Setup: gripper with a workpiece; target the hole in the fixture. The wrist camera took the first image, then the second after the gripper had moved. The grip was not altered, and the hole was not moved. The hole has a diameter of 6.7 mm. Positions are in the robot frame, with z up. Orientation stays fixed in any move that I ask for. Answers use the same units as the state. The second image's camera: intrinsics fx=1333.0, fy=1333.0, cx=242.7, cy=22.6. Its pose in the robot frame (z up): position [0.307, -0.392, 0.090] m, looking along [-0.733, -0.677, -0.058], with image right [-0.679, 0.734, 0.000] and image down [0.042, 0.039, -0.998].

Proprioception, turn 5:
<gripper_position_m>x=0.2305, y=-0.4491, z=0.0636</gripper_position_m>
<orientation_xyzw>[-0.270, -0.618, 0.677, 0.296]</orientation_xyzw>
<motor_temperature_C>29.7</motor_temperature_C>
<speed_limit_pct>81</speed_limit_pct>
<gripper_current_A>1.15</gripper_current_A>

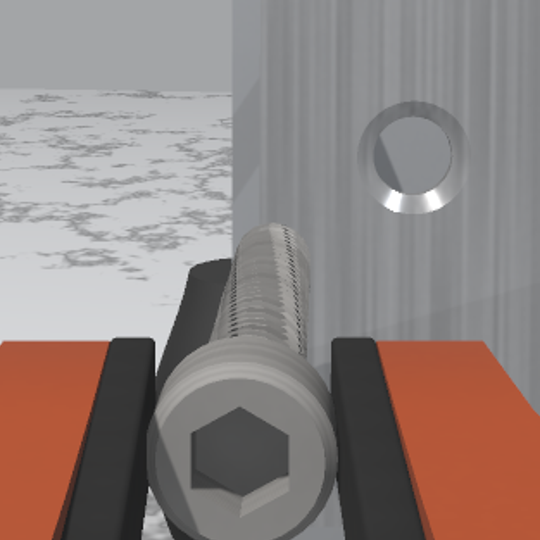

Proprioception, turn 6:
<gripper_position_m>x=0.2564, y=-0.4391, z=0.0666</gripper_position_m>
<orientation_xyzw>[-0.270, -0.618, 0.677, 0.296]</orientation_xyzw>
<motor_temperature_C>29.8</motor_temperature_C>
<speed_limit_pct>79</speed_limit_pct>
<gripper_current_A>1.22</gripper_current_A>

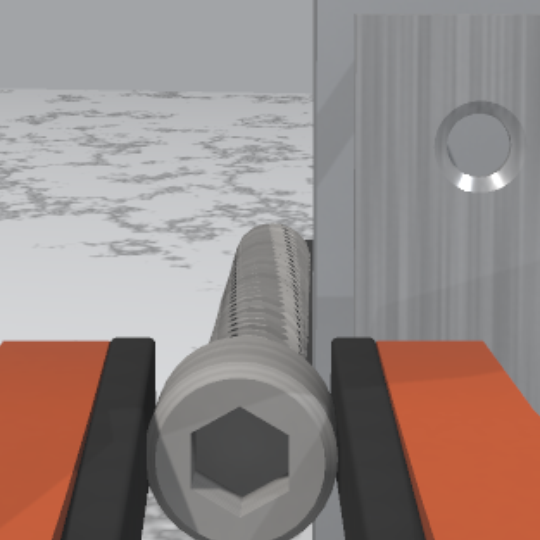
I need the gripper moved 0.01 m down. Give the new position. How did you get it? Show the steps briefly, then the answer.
Now at x=0.2564, y=-0.4391, z=0.0666
Move by x=0.0000, y=0.0000, z=-0.0100
x: 0.2564 + 0.0000 = 0.2564
y: -0.4391 + 0.0000 = -0.4391
z: 0.0666 - 0.0100 = 0.0566
So: x=0.2564, y=-0.4391, z=0.0566
